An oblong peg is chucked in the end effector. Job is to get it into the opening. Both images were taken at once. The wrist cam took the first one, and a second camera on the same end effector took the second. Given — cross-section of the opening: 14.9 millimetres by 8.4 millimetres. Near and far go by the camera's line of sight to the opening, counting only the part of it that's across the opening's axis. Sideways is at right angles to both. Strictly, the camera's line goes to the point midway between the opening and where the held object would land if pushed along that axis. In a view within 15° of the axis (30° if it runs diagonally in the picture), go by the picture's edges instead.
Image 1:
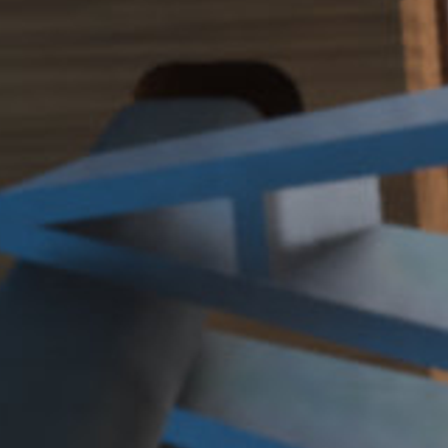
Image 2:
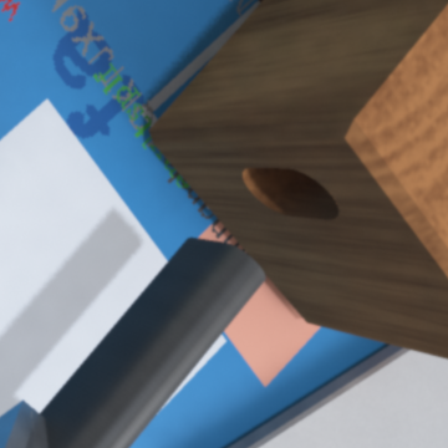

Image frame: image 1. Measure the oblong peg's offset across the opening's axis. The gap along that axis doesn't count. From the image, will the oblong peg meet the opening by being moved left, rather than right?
No

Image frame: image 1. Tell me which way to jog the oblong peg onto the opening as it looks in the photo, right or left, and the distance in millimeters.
Right, 0.9 millimeters

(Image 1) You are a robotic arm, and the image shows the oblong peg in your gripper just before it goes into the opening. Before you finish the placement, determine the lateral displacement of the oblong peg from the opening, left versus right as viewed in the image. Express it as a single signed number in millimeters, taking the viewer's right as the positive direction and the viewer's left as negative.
-0.9 mm
